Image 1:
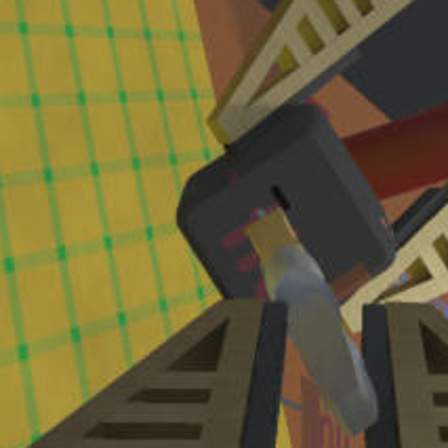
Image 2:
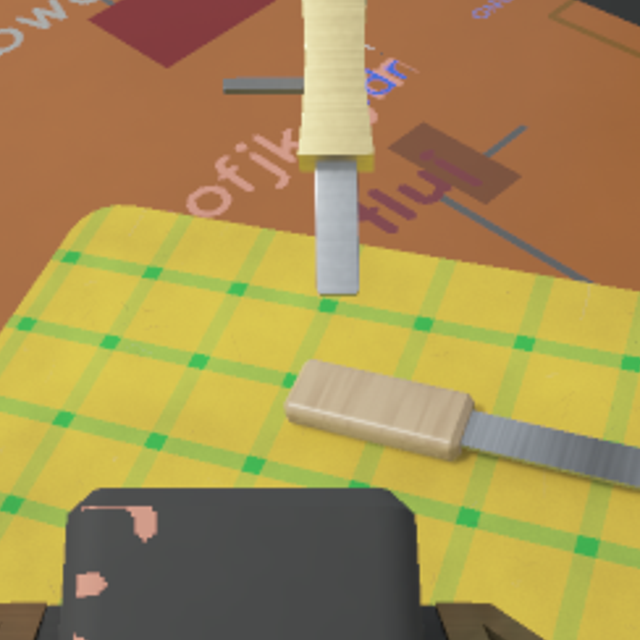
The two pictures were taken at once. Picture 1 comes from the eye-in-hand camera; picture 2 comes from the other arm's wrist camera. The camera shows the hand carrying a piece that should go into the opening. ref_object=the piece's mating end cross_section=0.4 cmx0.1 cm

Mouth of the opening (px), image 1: [280, 197]
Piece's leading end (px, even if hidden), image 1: [265, 221]
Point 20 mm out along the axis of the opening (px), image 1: [278, 239]
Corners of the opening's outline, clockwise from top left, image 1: [268, 188], [276, 183], [291, 206], [283, 212]
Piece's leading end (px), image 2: [338, 295]
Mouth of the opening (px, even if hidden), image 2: [311, 516]
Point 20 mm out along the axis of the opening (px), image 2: [305, 293]
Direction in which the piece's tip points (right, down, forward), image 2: [-0.01, 0.91, -0.41]
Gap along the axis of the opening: 19.9 mm
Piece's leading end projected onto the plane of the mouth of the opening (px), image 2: [346, 517]
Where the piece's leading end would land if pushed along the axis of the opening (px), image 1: [268, 182]

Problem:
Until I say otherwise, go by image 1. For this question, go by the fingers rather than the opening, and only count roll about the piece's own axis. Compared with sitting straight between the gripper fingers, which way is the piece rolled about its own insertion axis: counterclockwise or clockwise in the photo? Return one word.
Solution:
counterclockwise

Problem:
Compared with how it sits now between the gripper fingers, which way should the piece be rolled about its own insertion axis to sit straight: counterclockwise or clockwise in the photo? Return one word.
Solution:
clockwise

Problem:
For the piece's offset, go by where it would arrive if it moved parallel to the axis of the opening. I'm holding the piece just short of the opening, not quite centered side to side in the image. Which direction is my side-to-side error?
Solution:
Leftward.

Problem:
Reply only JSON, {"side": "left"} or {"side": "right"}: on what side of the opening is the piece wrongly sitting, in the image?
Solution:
{"side": "left"}

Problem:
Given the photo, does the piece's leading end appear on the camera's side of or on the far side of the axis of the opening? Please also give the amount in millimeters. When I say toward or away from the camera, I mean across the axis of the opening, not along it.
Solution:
Camera's side, 2.3 mm

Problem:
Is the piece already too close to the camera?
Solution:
Yes

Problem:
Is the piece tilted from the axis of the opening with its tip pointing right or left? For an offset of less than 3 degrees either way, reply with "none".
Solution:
Left

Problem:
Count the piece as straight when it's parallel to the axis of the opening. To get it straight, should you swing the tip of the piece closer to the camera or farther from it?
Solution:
closer

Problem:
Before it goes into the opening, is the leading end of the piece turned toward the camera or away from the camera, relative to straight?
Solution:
away
